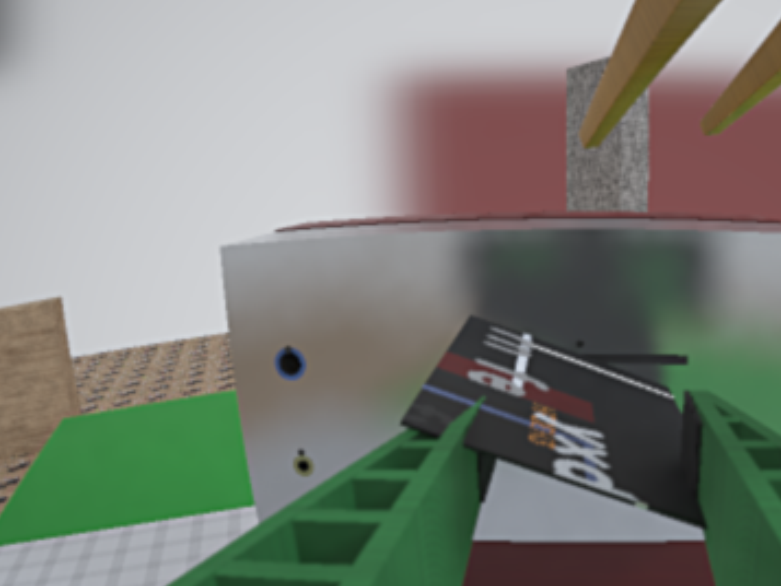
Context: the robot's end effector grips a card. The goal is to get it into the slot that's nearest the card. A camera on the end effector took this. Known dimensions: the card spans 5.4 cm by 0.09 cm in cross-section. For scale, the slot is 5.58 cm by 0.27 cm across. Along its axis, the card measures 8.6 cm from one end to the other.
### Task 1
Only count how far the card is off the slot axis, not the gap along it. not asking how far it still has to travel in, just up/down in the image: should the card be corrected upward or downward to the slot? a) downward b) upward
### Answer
a
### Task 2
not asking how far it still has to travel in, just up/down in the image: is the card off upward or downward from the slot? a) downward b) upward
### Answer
b
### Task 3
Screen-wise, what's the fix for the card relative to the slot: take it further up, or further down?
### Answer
Take it further down on the screen.
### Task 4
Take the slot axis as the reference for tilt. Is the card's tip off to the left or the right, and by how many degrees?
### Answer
The left, 2°
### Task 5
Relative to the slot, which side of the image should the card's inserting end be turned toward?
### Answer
Right
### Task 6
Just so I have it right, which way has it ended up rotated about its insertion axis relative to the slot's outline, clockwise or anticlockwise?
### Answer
Clockwise
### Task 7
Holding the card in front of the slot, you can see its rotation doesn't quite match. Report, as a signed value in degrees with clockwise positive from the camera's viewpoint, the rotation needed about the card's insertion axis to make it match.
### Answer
-21 degrees
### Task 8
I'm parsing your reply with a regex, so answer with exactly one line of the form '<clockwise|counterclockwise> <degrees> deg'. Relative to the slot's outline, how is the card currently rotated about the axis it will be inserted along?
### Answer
clockwise 21 deg
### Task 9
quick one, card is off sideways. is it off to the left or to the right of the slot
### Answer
to the left
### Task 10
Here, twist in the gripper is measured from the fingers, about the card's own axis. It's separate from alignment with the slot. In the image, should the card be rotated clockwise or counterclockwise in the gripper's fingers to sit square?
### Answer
counterclockwise
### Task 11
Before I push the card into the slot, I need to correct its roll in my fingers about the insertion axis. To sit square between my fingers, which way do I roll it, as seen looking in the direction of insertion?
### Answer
Counterclockwise
